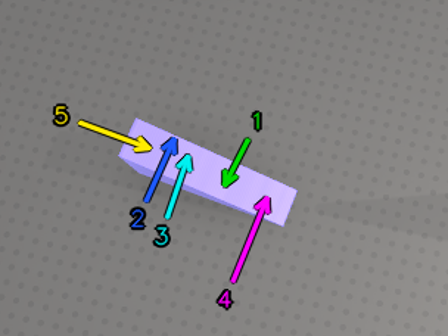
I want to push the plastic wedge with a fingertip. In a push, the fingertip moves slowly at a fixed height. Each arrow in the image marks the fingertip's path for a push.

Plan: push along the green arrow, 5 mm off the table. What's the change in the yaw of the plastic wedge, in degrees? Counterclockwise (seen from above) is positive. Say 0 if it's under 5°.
-29

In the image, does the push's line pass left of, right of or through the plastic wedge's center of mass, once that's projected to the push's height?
Right of it

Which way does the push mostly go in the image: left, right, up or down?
down
